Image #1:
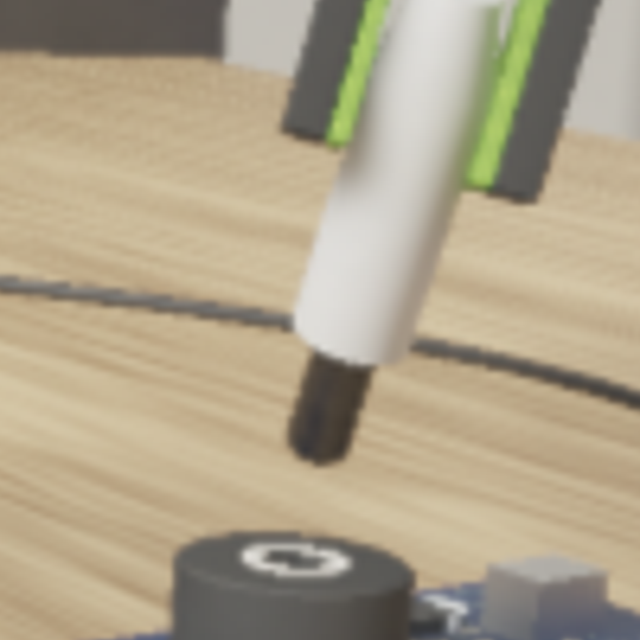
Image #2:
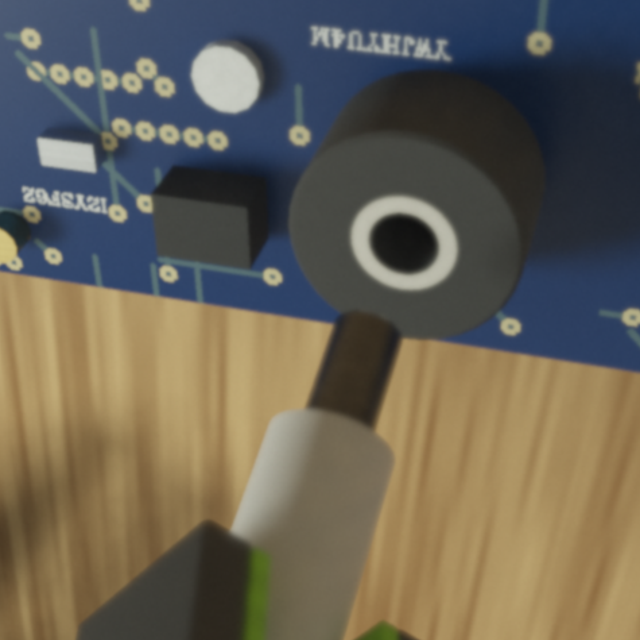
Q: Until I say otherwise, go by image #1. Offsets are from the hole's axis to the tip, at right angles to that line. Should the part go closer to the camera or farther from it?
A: Farther
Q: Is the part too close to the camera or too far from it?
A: Too close
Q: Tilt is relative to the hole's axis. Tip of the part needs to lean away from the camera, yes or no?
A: No
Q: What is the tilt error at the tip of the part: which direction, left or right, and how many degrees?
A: Left, 12°
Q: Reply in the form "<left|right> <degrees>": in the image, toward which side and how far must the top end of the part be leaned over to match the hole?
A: left 12
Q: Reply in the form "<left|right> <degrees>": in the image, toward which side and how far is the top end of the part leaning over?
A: right 12
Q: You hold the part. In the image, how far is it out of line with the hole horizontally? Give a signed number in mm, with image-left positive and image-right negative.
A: -1 mm
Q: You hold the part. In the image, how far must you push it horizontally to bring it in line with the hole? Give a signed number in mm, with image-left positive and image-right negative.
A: +1 mm
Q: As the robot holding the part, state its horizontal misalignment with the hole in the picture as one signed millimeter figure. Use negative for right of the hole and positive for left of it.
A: -1 mm
